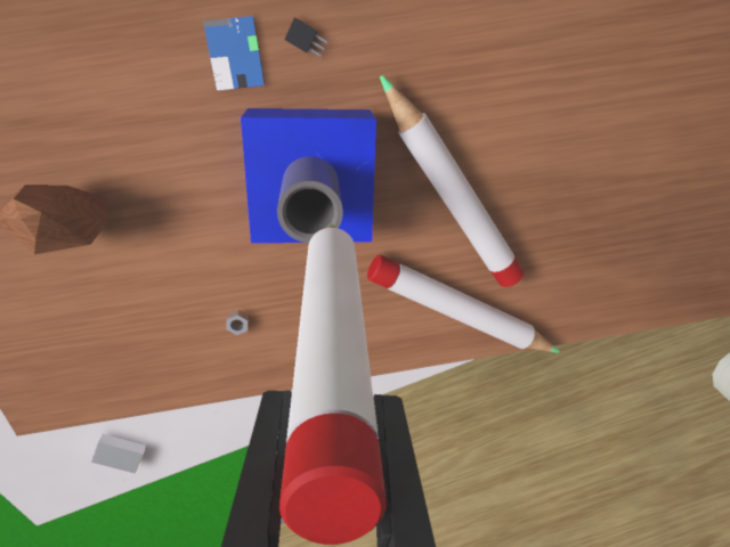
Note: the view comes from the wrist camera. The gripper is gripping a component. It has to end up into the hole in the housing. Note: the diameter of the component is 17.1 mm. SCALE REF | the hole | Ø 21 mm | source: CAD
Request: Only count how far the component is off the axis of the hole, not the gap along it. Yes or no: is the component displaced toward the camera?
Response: No

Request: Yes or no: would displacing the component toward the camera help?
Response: Yes
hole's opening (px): (310, 212)

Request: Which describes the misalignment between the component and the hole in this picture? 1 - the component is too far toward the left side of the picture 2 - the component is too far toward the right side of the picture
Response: 2
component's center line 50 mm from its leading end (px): (331, 272)
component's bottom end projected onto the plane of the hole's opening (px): (331, 217)
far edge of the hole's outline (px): (311, 235)
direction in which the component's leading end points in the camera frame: [-0.06, -0.40, 0.91]

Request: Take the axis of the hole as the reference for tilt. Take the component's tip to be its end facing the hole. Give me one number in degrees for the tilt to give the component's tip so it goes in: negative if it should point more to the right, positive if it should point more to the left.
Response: +1.6°

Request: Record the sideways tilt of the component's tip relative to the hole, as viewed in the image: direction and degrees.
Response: Right, 1.6°

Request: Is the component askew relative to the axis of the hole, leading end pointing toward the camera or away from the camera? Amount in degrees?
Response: away, 2.8 deg
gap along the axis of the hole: 9.2 mm
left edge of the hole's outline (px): (285, 213)
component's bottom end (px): (331, 225)
